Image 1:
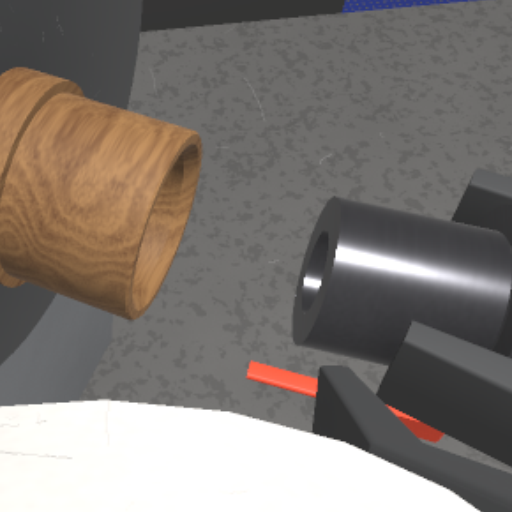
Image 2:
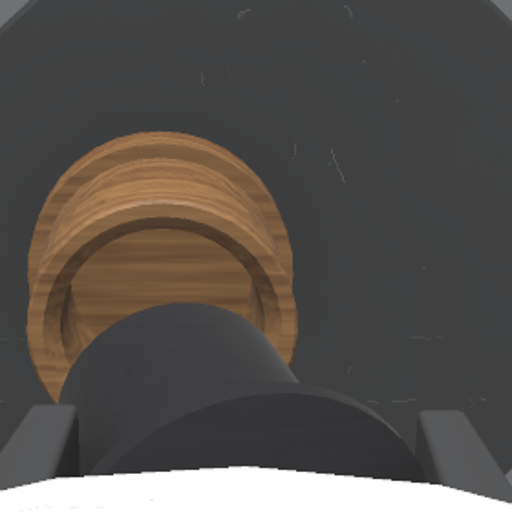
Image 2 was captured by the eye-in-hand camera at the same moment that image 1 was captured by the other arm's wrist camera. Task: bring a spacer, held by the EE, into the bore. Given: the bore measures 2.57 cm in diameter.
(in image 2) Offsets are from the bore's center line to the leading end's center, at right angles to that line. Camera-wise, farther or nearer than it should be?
Nearer
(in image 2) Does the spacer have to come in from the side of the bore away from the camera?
No
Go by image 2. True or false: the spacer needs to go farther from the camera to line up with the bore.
True
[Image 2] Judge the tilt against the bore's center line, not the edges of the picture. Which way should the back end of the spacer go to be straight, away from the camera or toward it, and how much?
Toward the camera, 6 degrees.
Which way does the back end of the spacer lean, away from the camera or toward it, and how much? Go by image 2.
Away from the camera, 6 degrees.
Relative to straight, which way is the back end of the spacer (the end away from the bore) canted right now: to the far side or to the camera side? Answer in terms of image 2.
Far side
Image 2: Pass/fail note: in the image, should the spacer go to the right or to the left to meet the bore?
To the left
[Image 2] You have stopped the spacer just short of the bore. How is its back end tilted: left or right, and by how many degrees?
Right, 12°
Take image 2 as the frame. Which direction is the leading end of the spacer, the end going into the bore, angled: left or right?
left
